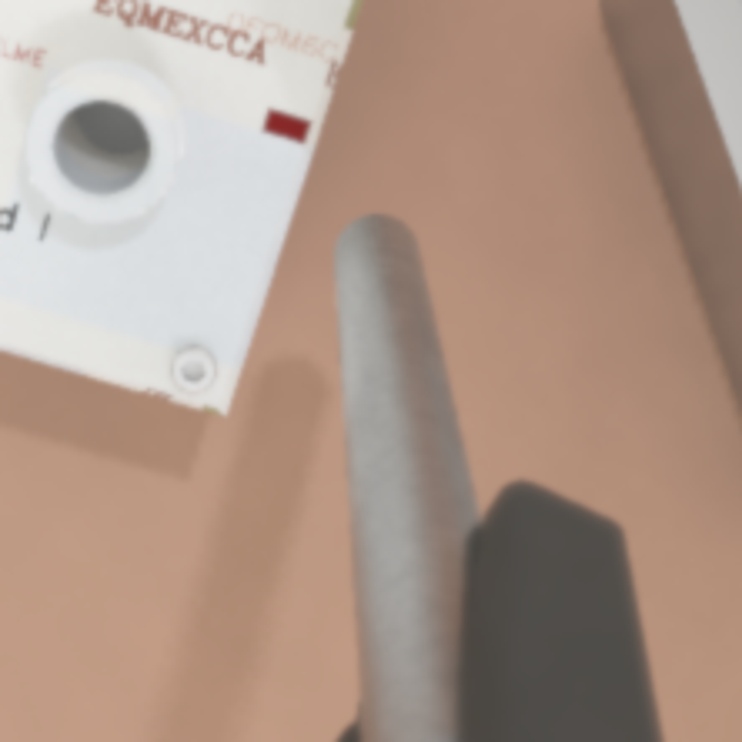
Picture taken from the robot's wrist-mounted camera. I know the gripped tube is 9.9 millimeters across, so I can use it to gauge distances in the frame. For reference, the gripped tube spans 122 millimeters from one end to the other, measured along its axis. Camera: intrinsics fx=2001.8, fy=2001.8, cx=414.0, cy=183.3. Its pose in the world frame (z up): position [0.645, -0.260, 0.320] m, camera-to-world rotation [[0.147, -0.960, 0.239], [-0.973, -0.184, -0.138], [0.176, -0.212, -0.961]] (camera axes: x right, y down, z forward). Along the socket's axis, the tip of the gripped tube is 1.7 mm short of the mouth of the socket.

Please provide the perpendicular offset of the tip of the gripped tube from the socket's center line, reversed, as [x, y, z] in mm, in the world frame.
[5.7, 33.0, 0.9]

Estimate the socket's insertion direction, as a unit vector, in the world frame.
[0.47, -0.06, -0.88]

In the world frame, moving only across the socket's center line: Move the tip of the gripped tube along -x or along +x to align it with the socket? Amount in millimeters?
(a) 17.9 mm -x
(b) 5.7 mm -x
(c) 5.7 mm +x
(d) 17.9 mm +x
c

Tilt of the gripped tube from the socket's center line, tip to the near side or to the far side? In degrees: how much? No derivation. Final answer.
2° to the far side

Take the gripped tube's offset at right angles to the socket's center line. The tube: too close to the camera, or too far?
Too far

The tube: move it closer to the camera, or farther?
Closer
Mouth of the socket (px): [100, 149]
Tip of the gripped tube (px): [377, 256]
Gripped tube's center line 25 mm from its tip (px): [386, 318]
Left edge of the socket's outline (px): [52, 139]
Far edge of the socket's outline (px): [92, 195]
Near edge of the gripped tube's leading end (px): [386, 214]
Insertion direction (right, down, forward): [-0.03, -0.25, 0.97]
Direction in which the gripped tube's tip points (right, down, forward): [-0.05, -0.22, 0.97]
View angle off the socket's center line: 15°
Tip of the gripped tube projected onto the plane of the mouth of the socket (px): [376, 251]
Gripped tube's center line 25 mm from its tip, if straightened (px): [380, 326]
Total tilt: 2°
